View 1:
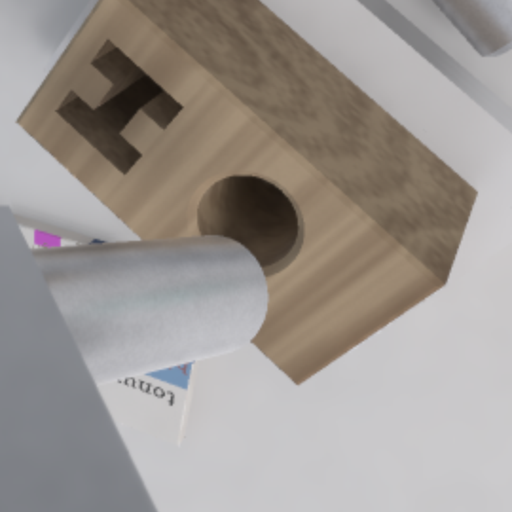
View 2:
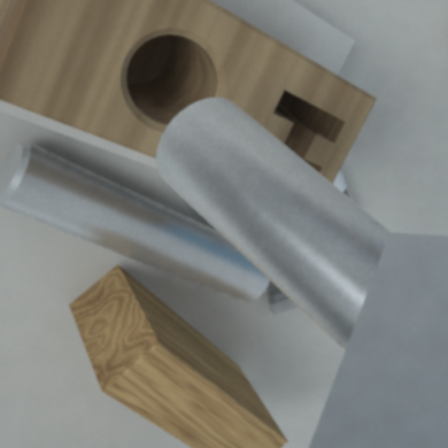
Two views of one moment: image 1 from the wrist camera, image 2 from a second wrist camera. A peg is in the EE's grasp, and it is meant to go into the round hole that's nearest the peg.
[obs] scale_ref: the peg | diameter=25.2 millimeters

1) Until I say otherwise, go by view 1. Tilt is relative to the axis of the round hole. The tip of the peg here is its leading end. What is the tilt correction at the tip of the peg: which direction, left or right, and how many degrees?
Left, 16°

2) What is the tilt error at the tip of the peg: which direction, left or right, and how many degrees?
Right, 16°

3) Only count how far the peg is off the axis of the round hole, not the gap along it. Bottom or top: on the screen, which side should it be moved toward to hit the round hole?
bottom

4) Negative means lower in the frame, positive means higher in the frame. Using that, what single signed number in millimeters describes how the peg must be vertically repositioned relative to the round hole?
-2.9 mm

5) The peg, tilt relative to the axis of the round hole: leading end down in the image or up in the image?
Down

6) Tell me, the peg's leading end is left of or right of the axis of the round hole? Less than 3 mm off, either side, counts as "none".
Right

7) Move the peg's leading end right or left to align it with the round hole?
Left
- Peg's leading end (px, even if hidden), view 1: (217, 293)
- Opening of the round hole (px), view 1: (243, 225)
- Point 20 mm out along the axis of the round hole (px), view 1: (215, 260)
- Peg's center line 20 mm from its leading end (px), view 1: (162, 302)
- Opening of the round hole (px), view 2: (175, 83)
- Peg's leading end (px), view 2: (198, 140)
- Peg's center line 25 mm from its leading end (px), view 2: (265, 199)
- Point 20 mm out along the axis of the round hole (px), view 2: (198, 103)
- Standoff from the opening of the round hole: 38.5 mm
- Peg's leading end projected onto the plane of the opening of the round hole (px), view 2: (154, 96)
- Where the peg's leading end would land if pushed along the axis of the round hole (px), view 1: (271, 222)

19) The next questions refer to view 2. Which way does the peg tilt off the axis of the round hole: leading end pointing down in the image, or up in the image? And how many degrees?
Up, 18°

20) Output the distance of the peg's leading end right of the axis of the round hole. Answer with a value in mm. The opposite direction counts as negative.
-6.6

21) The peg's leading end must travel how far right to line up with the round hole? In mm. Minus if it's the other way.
6.6
